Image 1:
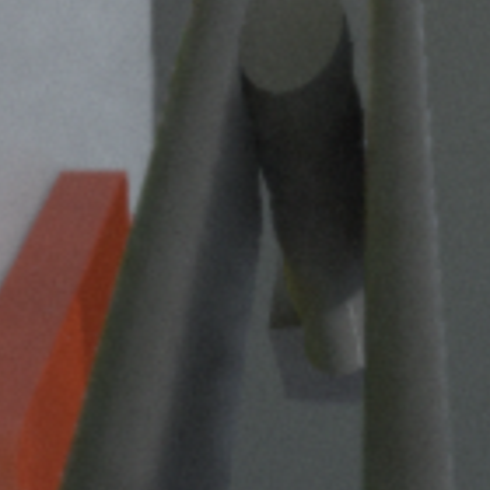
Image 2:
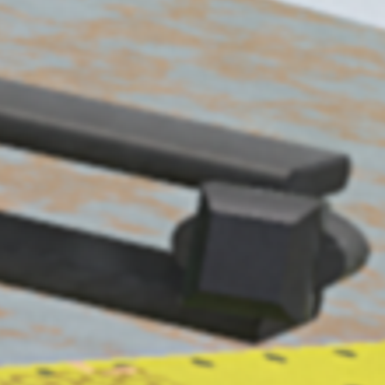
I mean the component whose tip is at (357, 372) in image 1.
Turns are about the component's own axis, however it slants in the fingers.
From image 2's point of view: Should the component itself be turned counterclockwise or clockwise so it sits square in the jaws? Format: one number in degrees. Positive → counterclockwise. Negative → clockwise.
-2.4
